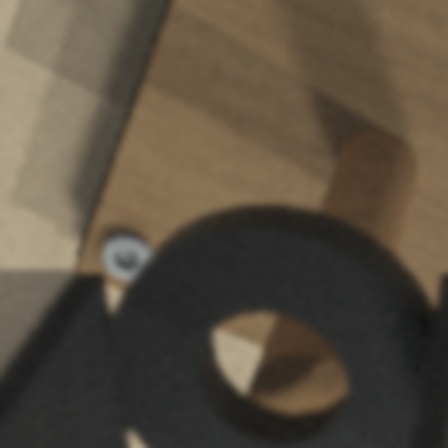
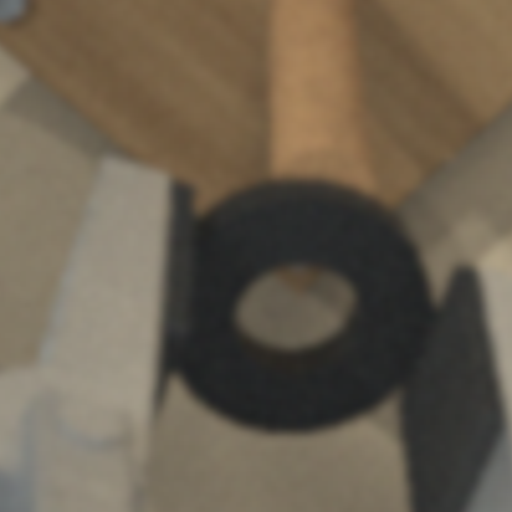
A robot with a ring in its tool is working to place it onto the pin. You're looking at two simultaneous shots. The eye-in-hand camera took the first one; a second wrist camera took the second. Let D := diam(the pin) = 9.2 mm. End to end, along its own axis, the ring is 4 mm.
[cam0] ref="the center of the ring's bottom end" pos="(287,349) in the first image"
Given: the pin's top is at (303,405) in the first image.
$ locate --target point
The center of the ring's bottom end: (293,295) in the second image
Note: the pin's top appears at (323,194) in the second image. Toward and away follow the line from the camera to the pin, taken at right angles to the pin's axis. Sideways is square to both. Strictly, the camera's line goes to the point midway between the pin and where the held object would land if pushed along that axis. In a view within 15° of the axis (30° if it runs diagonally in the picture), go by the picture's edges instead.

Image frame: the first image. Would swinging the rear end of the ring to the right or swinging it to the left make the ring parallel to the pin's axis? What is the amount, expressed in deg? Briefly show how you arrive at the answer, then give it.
Leading end at (287,349)
10 mm back along its center line: (249,424)
If it were straight, that would be at (261,420)
The difference has a component of 10.1 px to the left
At about 15.14 px/mm, that's 10.1 / 15.14 = 0.7 mm
Its rear end leans asin(0.7 / 10) = 4° that way, so its leading end points to the right
Final answer: Right, 4°

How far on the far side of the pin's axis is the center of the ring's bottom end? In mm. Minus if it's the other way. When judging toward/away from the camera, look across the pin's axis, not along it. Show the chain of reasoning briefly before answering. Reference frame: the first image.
The first image: leading end at (287,349), pin at (303,405)
The second image: leading end at (293,295), pin at (323,194)
Let g be the gap along the axis, d the offset away from the first image's camera, and s the offset to the right in the first image
s ≈ -2.5 mm
In the first image it looks -3.5 mm out along the axis: 0.53 g + 0.85 d + 0.02 s = -3.5
In the second image it looks 8.7 mm out along the axis: 0.46 g - 0.65 d - 0.61 s = 8.7
Solving: g = 5.2 mm, d = -7.3 mm
Final answer: -7.3
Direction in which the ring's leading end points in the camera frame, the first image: [0.08, -0.45, 0.89]
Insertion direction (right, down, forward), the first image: [0.00, -0.42, 0.91]
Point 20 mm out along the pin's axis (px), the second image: (331,308)
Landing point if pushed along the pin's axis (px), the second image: (292,266)
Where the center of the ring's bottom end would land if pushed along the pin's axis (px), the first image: (299,317)

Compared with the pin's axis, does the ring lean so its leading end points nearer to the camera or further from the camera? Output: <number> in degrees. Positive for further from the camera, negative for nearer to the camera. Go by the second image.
0
